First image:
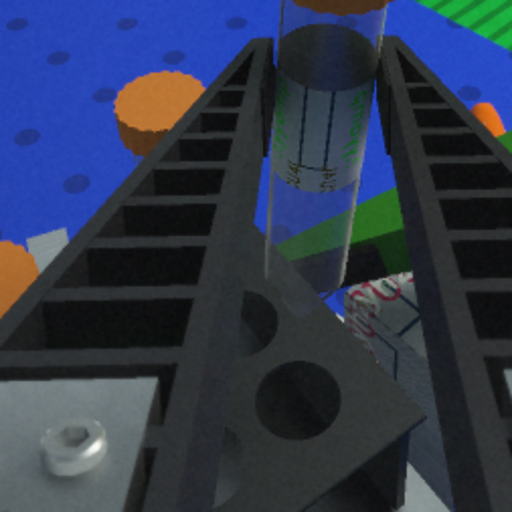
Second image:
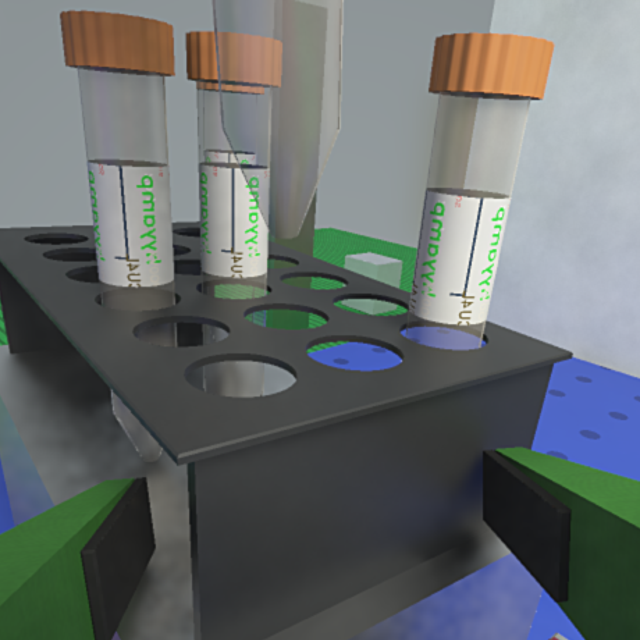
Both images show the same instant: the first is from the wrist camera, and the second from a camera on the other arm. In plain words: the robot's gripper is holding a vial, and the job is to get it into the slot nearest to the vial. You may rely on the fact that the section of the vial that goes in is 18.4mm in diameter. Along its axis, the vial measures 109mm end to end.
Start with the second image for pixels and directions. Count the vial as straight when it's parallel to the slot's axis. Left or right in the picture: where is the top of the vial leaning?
Left

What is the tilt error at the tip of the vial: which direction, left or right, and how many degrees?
Right, 4°

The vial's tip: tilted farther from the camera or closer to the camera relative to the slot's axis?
Farther

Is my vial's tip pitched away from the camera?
Yes.

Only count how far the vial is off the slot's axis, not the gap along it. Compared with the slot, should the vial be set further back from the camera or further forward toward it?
Further back

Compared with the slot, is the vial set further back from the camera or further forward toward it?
Further forward
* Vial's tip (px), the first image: (300, 308)
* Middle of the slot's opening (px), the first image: (297, 399)
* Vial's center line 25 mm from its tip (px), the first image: (307, 245)
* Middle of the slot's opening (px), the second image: (241, 373)
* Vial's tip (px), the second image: (284, 235)
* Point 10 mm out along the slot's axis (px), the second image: (241, 323)
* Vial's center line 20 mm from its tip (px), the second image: (280, 102)
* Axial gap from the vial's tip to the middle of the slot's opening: 27 mm
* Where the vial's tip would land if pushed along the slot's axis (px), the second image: (278, 378)
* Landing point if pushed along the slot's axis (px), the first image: (303, 372)

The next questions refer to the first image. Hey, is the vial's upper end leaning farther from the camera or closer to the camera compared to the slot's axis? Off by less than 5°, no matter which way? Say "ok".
ok

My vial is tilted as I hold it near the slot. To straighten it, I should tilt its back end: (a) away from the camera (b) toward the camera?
a
